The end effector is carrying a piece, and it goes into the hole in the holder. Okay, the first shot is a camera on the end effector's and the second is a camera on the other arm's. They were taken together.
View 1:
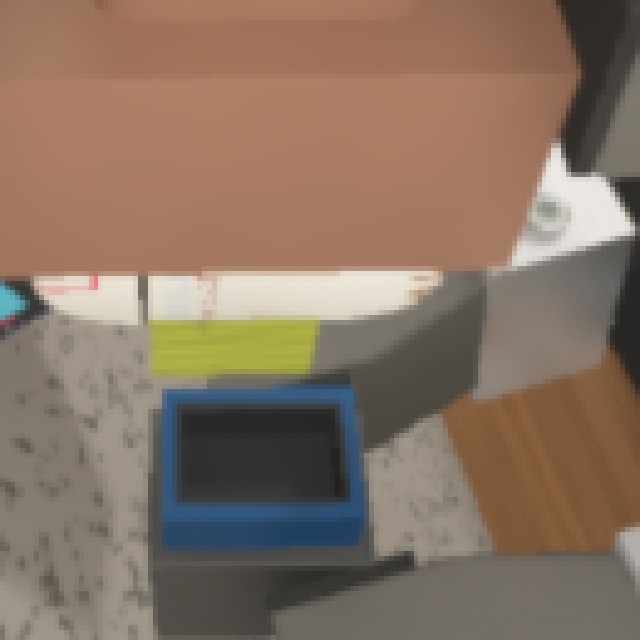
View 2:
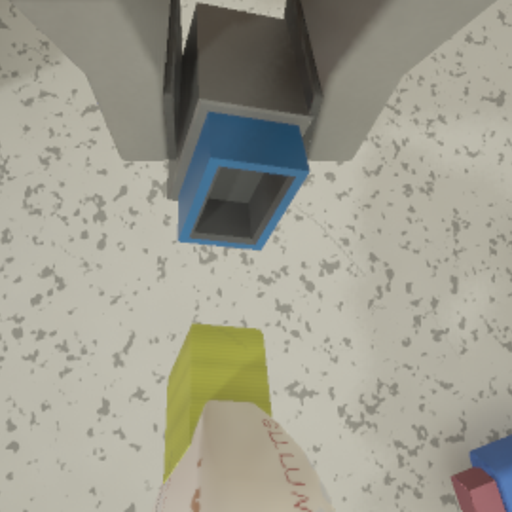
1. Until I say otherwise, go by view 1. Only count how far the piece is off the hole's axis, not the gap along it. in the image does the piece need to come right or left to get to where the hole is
right
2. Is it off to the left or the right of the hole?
left
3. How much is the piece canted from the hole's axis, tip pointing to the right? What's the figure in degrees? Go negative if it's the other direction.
-2
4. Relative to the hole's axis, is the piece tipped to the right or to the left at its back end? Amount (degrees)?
2° right
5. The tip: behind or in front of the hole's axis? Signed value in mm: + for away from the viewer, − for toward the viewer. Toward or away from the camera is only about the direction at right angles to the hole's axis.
+3.0
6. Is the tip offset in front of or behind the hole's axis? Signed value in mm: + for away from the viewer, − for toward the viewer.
+3.0
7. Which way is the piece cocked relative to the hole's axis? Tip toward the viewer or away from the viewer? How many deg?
1° toward
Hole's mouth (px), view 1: (260,450)
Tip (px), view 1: (227,337)
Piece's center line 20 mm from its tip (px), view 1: (237,201)
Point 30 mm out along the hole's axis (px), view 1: (272,284)
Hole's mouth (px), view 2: (238,209)
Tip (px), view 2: (211,352)
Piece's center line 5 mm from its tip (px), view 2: (213,410)
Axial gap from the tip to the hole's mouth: 15.4 mm
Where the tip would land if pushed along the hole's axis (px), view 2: (207,220)
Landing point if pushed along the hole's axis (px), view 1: (225,416)
